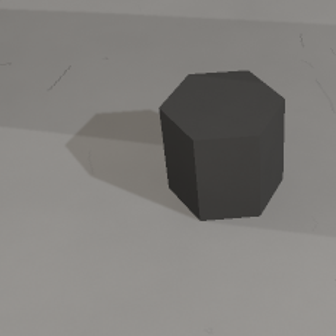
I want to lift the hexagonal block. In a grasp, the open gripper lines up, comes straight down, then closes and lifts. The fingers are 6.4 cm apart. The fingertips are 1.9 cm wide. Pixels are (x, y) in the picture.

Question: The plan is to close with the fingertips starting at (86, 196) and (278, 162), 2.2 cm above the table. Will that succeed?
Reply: No
